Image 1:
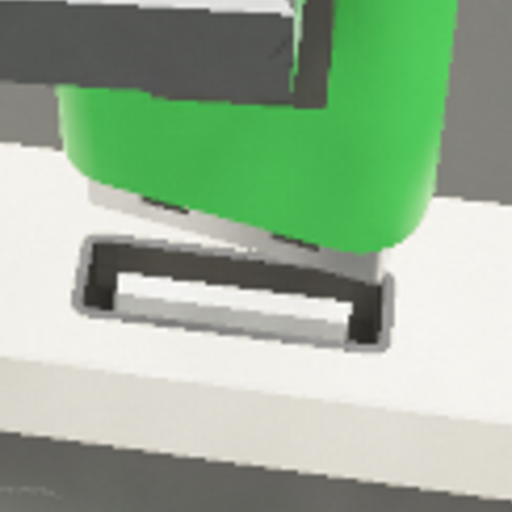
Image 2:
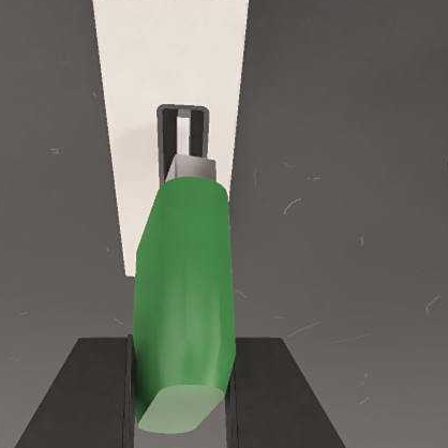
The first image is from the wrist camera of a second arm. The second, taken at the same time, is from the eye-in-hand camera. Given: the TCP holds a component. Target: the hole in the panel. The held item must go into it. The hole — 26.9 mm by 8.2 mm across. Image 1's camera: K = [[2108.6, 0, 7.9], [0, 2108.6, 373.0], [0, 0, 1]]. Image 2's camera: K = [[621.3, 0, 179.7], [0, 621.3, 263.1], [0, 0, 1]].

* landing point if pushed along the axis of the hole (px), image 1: (233, 292)
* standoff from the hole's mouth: 11 mm
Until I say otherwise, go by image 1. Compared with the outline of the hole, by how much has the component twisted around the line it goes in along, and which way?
Clockwise, 14°.
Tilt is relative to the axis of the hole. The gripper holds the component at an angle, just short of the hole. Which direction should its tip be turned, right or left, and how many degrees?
Left, 4 degrees
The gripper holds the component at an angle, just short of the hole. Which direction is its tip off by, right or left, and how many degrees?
Right, 4 degrees
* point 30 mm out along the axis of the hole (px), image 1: (266, 52)
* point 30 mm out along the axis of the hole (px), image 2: (170, 276)
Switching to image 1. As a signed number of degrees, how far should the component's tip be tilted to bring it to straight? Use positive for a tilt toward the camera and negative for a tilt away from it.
+5°
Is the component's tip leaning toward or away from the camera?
It's leaning away from the camera.
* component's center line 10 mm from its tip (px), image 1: (245, 137)
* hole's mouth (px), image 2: (182, 159)
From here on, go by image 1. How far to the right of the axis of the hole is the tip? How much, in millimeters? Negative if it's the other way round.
0
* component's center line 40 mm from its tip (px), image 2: (178, 391)
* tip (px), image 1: (244, 211)
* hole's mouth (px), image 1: (233, 292)
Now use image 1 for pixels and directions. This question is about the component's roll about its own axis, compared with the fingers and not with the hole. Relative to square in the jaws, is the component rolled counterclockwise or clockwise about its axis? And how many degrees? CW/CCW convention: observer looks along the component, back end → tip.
clockwise, 14°
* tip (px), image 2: (178, 198)
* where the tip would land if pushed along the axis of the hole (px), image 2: (183, 159)
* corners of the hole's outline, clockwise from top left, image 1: (93, 239), (385, 277), (379, 346), (80, 307)
